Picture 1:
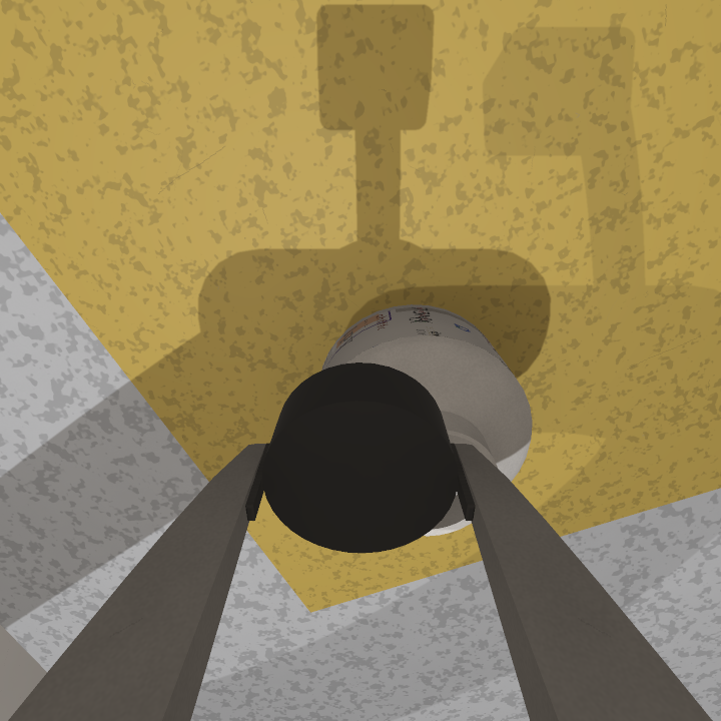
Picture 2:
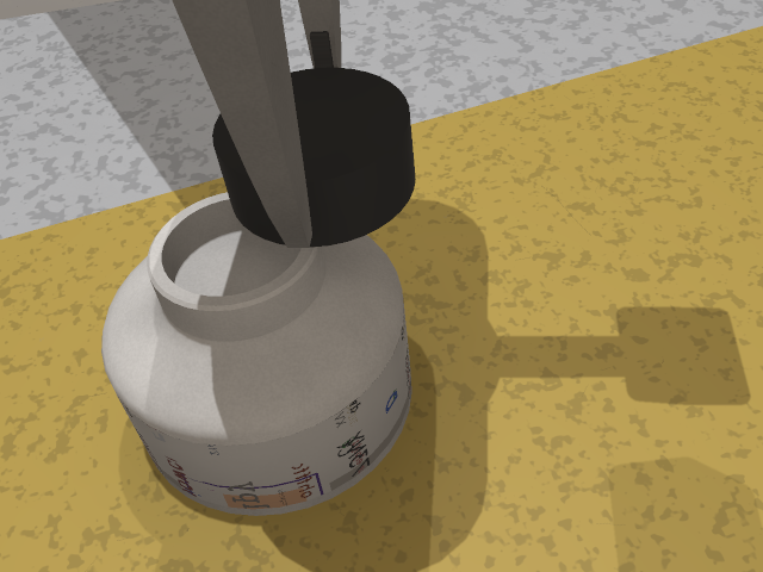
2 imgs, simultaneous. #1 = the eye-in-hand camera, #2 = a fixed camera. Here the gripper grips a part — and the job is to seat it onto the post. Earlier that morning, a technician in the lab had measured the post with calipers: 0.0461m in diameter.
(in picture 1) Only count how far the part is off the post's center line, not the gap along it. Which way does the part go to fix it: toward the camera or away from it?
Away from the camera, 24.2 mm.
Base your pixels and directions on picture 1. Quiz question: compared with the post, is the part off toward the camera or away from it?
Toward it
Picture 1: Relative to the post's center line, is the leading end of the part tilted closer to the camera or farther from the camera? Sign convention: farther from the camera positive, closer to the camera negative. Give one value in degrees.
-1
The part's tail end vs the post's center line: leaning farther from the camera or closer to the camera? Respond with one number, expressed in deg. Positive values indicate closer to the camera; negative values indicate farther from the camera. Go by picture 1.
-1
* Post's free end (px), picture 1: [430, 488]
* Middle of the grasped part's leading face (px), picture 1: [360, 436]
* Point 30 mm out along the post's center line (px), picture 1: [447, 565]
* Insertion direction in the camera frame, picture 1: [0.00, -0.42, 0.91]
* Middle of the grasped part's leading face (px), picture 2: [323, 184]
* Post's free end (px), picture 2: [232, 243]
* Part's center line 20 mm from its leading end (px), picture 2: [311, 124]
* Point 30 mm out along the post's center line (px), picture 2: [204, 152]
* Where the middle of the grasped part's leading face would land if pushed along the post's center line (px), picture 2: [323, 186]
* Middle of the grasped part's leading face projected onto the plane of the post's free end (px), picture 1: [360, 435]
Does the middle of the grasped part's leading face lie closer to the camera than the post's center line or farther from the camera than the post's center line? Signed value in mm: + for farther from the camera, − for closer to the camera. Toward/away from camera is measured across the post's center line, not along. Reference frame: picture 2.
15.4
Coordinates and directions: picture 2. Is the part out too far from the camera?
Yes
